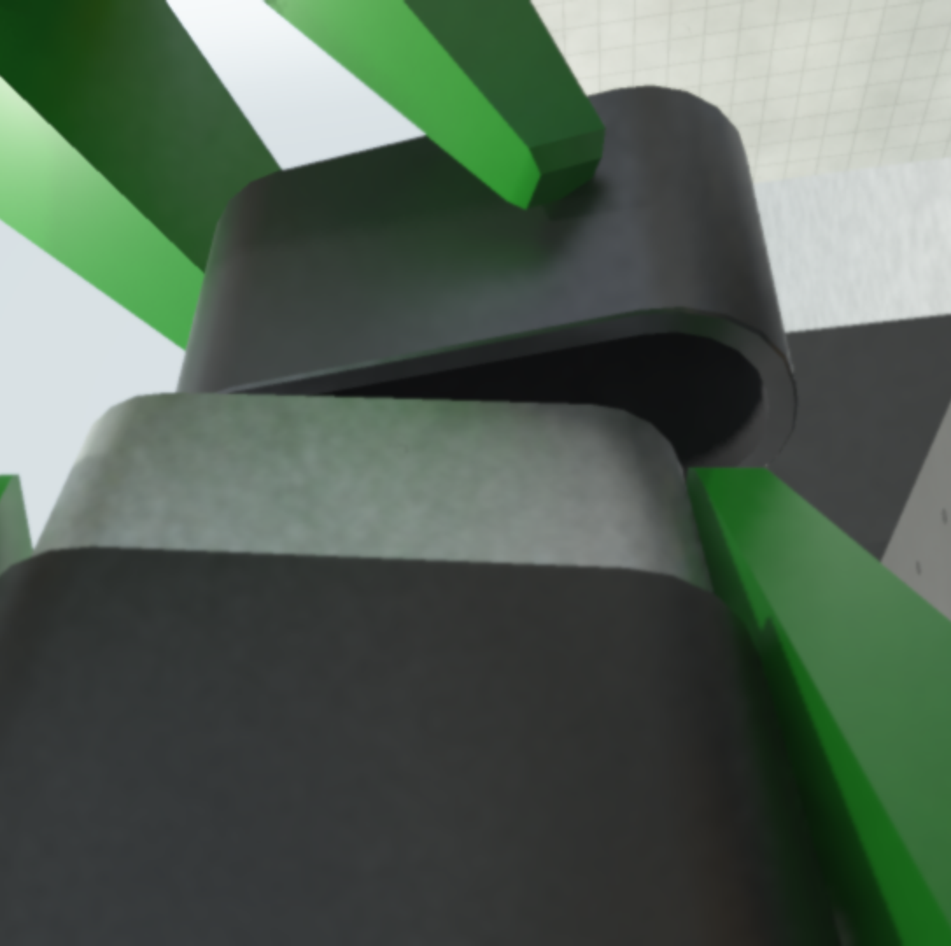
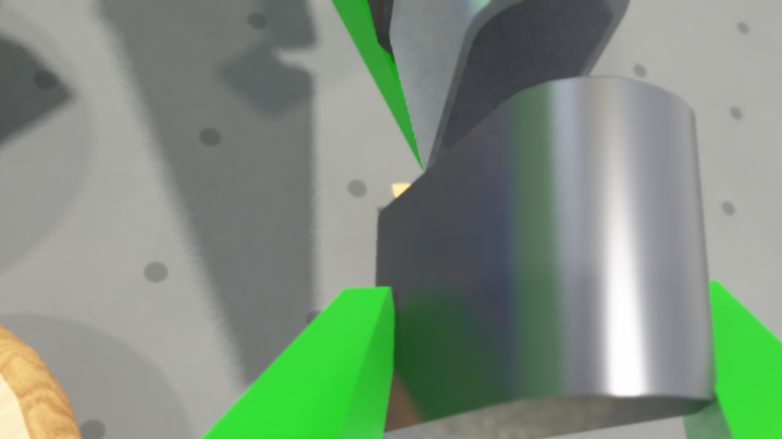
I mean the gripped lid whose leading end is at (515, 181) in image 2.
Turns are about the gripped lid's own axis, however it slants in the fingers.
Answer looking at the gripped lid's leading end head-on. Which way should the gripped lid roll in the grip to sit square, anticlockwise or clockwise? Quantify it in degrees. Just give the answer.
clockwise, 32°
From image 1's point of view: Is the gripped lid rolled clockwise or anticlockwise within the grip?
anticlockwise
